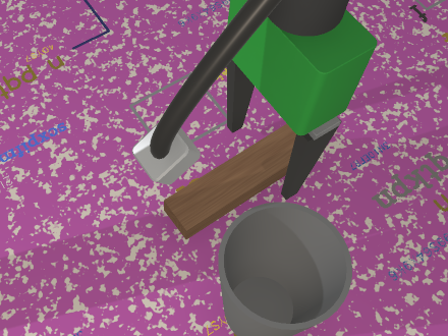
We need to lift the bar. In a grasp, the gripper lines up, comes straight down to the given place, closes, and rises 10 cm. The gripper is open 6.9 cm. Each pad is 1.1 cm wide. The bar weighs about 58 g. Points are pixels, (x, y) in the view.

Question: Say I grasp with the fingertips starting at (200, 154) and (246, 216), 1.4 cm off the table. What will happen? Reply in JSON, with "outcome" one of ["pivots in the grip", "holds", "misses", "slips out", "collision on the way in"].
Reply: {"outcome": "holds"}
